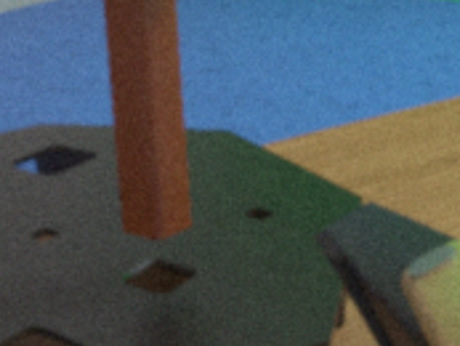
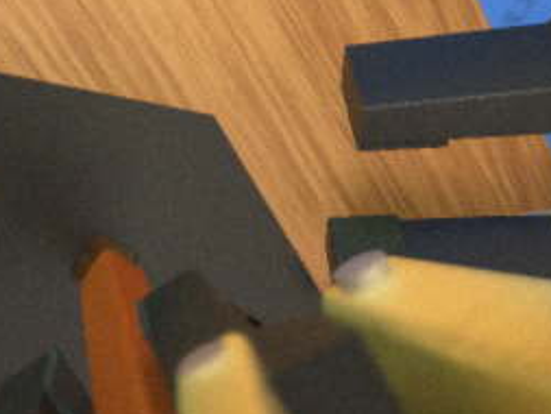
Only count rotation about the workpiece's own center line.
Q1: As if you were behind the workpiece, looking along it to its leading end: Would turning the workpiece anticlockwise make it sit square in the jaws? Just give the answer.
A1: no
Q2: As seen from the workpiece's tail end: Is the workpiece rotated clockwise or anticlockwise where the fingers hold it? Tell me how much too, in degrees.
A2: anticlockwise, 25°
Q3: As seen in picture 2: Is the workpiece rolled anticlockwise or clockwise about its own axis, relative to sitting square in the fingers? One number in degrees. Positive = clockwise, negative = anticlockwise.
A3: -25
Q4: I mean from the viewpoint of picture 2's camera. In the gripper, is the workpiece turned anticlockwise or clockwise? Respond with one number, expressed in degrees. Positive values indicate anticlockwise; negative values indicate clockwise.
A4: 25
